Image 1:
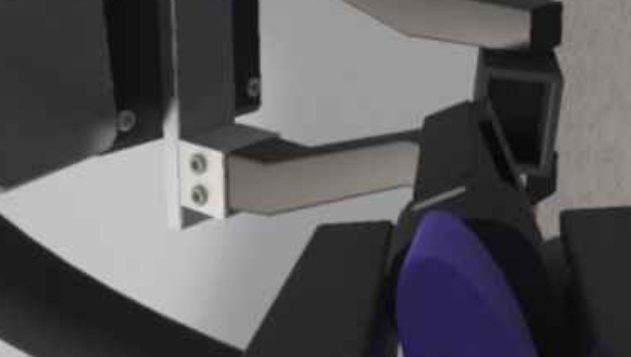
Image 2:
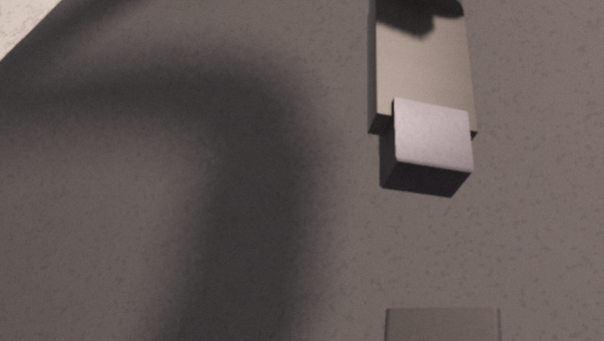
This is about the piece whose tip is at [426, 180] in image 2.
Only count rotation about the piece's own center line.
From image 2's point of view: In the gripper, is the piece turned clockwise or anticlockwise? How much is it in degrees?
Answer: 18° clockwise

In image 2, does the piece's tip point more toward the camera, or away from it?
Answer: Toward

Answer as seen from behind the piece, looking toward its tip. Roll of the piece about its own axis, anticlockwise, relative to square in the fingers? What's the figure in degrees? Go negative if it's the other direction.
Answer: 18
